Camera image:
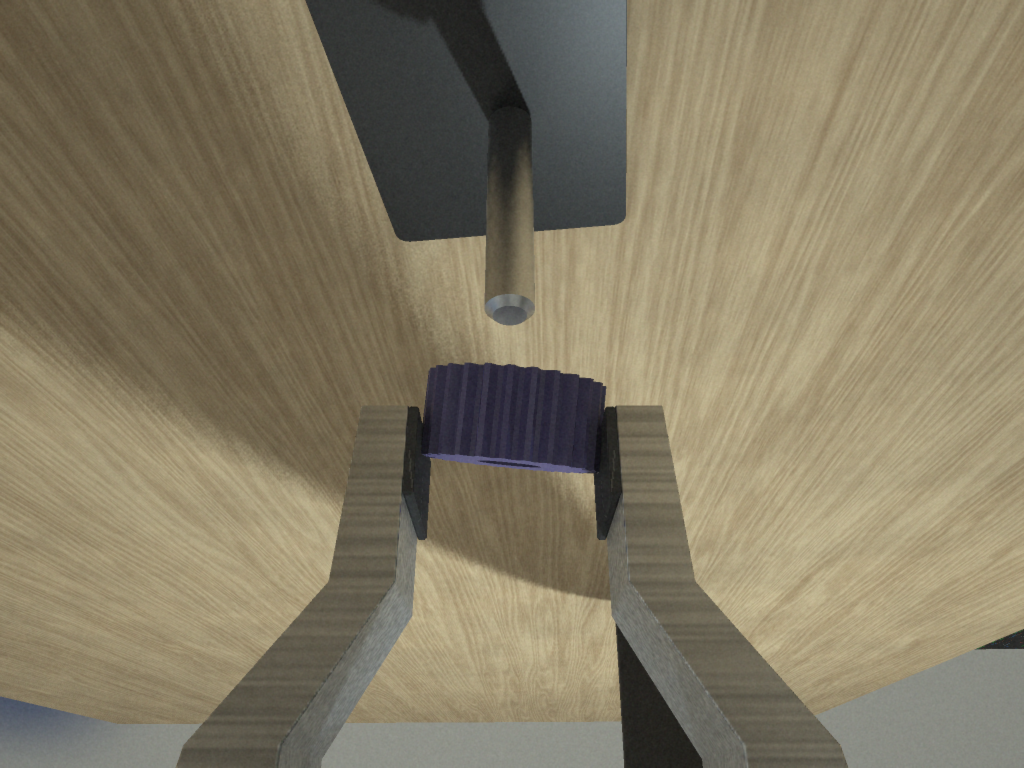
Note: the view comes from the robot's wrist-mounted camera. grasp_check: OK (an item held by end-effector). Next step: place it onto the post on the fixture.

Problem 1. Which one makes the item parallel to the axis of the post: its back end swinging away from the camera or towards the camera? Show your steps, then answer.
If it were straight, the item would be seen about 60° from end-on
It's seen about 81° from end-on
Its back end leans 81 - 60 = 21° away from the camera, so its leading end points towards the camera
Final answer: towards

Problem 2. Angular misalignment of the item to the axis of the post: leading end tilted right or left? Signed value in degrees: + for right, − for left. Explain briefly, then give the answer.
Leading end at [517, 380]
10 mm back along its center line: [511, 437]
If it were straight, that would be at [517, 432]
The difference has a component of 5.9 px left
At about 5.91 px/mm, that's 5.9 / 5.91 = 1.0 mm
Its back end leans asin(1.0 / 10) = 6° that way, so its leading end points right
Final answer: 6

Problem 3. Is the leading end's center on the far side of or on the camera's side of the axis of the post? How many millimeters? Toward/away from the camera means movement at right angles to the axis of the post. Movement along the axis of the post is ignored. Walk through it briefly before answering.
Leading end at [517, 380], post at [509, 315]
Gap along the axis ≈ 13.8 mm
Pushed straight on, it lands at [517, 314]
Its miss has a component of 1.1 px towards the camera
Scale that way ≈ 3.13 px/mm
Offset = 1.1 / 3.13 = 0.4 mm
Final answer: camera's side, 0.4 mm

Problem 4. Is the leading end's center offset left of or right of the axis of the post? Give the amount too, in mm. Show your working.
Leading end at [517, 380], post at [509, 315]
Gap along the axis ≈ 13.8 mm
Pushed straight on, it lands at [517, 314]
Its miss has a component of 7.3 px right
Scale that way ≈ 5.48 px/mm
Offset = 7.3 / 5.48 = 1.3 mm
Final answer: right, 1.3 mm
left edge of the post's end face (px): [492, 315]
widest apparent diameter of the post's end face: 35 px
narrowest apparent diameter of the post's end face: 20 px
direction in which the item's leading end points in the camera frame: [0.10, -0.98, 0.15]
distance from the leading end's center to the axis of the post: 1.4 mm
